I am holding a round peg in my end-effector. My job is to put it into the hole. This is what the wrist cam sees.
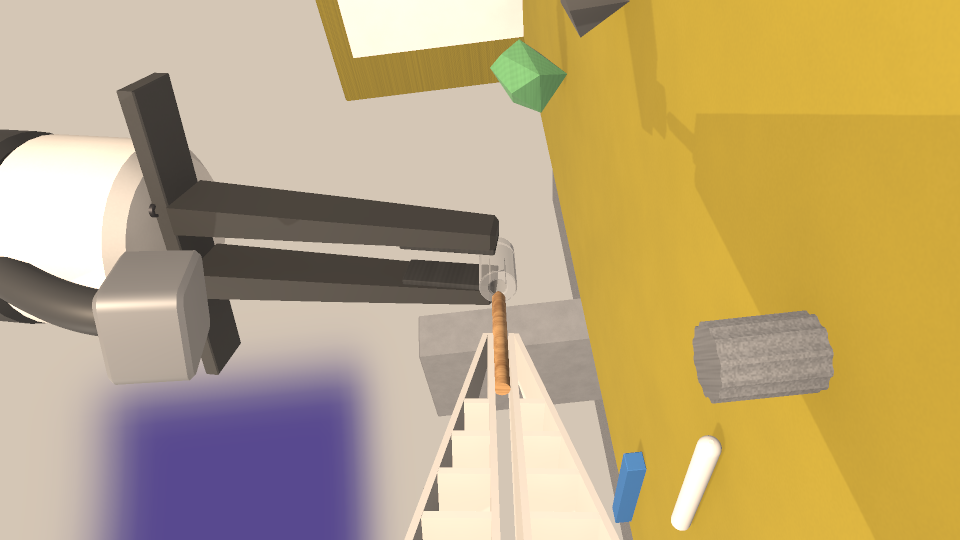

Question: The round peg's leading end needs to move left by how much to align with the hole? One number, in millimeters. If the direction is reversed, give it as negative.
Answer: 0.0

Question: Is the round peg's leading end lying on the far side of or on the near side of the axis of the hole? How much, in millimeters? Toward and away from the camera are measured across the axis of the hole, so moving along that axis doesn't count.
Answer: 0.5 mm to the far side
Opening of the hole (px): x=498, y=287
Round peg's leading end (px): x=498, y=293
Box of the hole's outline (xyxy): [489, 280, 506, 294]
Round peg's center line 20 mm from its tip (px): x=499, y=331
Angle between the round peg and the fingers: 0°
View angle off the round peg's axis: 35°
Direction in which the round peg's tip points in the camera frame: [0.01, -0.55, 0.84]
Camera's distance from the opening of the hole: 20.4 cm
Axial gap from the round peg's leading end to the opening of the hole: 2.8 mm
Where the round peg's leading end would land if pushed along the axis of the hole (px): x=498, y=288
